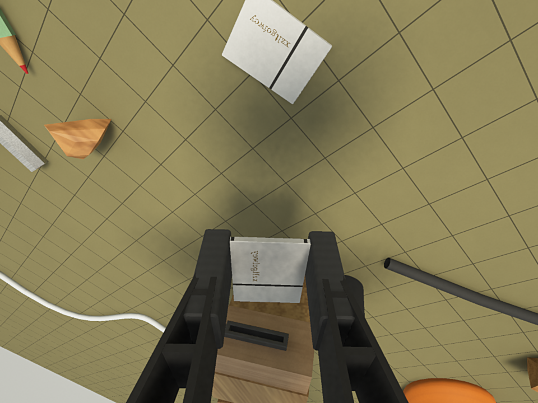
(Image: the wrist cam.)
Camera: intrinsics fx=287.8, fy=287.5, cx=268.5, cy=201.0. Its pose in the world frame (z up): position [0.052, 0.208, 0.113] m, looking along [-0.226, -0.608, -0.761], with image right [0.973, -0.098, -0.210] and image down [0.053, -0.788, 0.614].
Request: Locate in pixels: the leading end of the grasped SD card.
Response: [266, 299]

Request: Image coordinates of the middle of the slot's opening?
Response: [256, 333]

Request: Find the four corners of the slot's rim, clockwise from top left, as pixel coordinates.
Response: [230, 324], [284, 336], [283, 342], [228, 329]

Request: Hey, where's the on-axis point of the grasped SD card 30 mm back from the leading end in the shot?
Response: [270, 244]

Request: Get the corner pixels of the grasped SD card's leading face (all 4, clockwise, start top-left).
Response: [234, 296], [299, 298], [299, 303], [234, 301]

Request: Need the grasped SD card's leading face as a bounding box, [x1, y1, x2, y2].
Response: [234, 296, 299, 303]

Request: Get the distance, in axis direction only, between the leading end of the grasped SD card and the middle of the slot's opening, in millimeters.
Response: 29.1 mm

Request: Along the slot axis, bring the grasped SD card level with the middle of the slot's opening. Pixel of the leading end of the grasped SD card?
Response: [265, 337]

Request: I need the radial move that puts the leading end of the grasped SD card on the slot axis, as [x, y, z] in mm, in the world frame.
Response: [-4.5, 0.6, -0.9]

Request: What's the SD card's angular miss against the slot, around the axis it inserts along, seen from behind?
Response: 12 degrees counterclockwise

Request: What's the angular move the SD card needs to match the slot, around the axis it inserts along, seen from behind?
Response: 12 degrees clockwise

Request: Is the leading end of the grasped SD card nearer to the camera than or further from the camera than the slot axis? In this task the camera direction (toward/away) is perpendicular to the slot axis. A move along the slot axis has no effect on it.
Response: Nearer

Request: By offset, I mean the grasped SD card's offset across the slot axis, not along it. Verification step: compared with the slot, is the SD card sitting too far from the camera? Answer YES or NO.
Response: NO

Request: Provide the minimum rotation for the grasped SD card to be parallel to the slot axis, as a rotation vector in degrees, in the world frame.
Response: [0, 0, 1]

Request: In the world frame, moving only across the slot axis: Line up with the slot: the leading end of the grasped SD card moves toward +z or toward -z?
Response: -z

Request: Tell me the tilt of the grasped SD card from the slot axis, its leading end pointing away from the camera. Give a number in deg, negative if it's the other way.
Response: 0

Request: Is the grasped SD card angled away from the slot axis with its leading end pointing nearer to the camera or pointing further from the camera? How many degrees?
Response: 0°

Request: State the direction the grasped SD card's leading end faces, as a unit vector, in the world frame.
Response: [-0.14, -0.99, 0.00]
